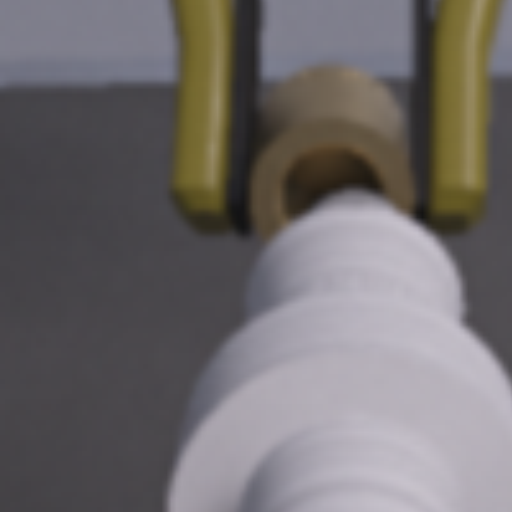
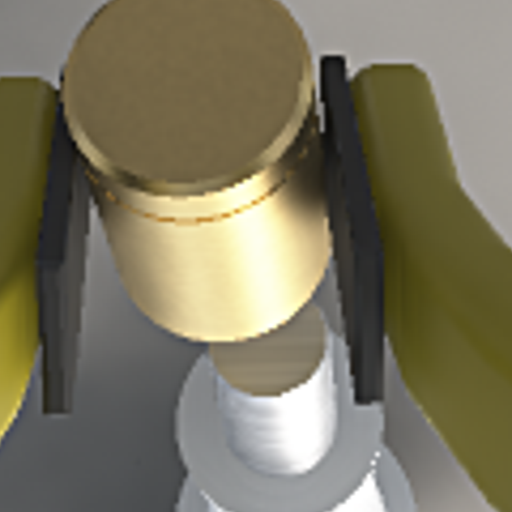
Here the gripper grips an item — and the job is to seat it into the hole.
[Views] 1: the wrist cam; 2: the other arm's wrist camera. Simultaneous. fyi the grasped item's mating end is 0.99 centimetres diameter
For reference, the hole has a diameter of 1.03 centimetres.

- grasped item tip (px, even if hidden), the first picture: (354, 243)
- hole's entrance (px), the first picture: (332, 197)
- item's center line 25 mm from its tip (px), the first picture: (353, 336)
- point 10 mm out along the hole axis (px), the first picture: (333, 226)
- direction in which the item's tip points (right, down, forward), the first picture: [-0.05, -0.24, 0.97]
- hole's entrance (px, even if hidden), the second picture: (222, 233)
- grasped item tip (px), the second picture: (267, 338)
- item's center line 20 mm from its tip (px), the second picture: (280, 424)
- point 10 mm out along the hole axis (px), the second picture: (234, 287)
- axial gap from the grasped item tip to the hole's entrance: 18.3 mm
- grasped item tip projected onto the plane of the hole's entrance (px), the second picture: (248, 243)
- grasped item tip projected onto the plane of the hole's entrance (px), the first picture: (350, 187)
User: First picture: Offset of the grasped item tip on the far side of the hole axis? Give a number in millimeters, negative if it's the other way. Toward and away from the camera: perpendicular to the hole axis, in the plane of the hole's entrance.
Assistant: -0.9
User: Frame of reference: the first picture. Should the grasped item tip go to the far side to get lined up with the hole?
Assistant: yes
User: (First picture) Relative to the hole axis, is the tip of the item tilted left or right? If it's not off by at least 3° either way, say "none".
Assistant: none
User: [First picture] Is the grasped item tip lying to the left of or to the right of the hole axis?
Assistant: right
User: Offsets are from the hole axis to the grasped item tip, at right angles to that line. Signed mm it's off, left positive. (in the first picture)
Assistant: -1.9 mm
